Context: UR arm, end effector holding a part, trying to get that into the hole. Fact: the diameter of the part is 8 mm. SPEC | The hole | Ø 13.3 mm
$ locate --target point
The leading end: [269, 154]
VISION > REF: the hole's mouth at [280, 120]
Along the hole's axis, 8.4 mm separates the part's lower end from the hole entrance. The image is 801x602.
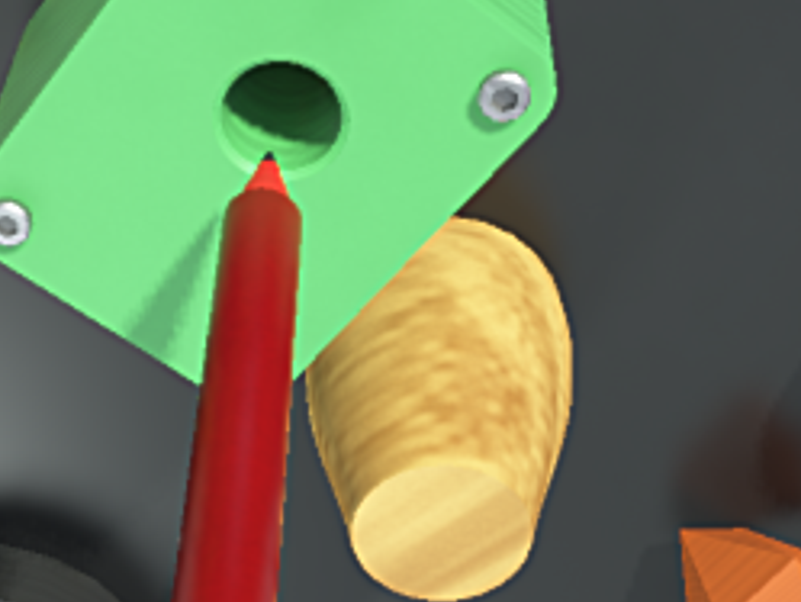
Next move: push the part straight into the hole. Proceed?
Yes. It's lined up and straight, so push it straight in.
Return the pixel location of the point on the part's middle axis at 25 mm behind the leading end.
[256, 288]
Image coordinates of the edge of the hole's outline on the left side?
[219, 114]
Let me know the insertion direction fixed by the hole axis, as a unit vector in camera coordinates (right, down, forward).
[0.06, -0.64, 0.77]
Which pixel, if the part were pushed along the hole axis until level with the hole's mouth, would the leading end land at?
[274, 115]
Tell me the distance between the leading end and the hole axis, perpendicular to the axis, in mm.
1.0
